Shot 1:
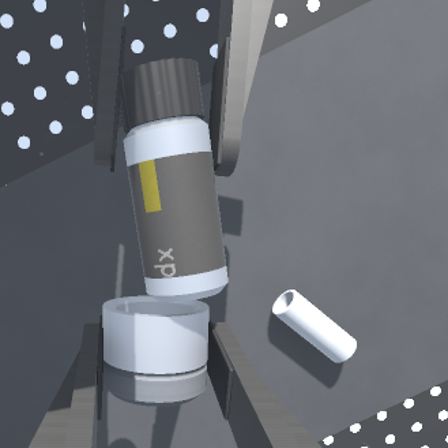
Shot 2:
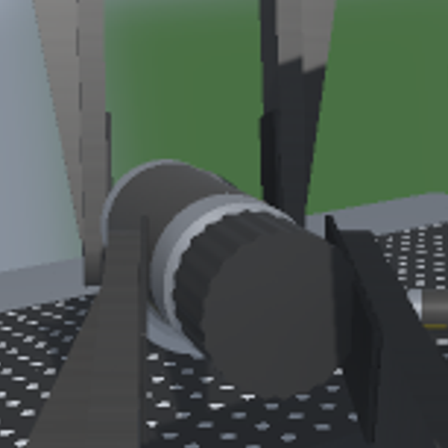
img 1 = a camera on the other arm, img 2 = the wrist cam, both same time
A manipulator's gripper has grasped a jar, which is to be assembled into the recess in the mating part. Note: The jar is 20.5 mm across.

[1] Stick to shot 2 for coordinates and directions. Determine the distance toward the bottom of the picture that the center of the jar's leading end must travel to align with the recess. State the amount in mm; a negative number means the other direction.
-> 10

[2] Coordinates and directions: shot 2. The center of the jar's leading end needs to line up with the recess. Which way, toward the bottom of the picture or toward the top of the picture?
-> down
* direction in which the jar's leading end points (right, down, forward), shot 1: [0.16, 0.98, 0.15]
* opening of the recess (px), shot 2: [200, 271]

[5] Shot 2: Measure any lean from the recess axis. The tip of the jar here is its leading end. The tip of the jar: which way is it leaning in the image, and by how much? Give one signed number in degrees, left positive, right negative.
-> 9.3°

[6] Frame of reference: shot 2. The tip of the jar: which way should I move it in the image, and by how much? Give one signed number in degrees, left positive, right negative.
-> -9.3°
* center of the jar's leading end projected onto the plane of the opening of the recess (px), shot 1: [187, 312]
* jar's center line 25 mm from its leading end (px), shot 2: [206, 256]
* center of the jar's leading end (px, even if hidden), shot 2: [159, 220]
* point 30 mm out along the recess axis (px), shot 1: [157, 193]
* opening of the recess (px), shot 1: [155, 305]
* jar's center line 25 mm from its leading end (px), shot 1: [173, 194]
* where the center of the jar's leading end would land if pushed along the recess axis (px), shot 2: [157, 214]
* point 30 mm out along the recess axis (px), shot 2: [230, 324]
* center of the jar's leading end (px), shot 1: [188, 294]
